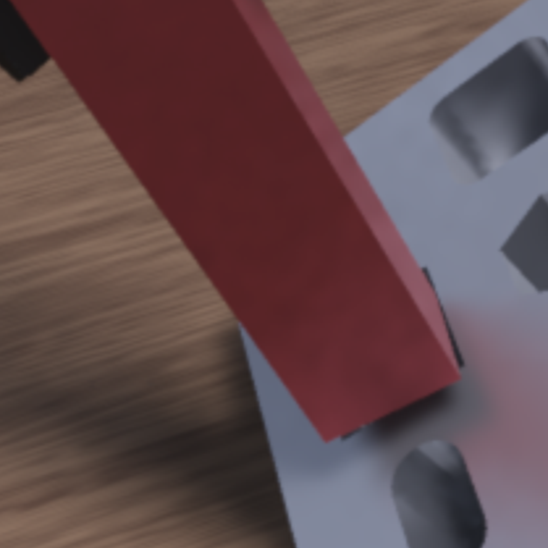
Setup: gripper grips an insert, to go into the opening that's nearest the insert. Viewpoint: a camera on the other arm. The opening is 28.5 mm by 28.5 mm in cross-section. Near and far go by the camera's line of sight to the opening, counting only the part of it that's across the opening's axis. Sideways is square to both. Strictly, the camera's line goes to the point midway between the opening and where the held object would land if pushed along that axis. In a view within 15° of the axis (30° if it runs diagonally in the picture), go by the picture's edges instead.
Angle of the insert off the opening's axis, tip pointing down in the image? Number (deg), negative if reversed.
12

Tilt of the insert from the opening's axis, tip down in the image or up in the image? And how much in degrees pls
down, 12 deg

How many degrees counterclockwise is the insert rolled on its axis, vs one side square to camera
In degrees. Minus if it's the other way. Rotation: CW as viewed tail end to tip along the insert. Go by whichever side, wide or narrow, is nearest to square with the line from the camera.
-11

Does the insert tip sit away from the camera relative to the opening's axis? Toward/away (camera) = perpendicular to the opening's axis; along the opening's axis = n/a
no

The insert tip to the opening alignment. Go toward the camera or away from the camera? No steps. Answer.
away

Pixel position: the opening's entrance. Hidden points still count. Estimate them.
[384, 352]

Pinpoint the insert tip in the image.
[381, 367]

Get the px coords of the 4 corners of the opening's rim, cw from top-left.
[312, 341], [426, 265], [465, 365], [342, 441]

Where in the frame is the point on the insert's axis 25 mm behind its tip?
[322, 275]

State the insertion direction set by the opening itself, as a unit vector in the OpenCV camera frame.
[0.66, 0.40, 0.63]

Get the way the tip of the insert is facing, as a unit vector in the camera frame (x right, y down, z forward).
[0.55, 0.62, 0.56]

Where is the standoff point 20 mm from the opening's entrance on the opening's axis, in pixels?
[328, 303]

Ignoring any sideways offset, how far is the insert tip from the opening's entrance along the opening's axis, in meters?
0.0062 m

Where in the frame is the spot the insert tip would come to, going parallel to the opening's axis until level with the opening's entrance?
[398, 382]

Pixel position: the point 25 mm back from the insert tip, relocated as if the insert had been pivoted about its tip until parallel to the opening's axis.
[308, 303]
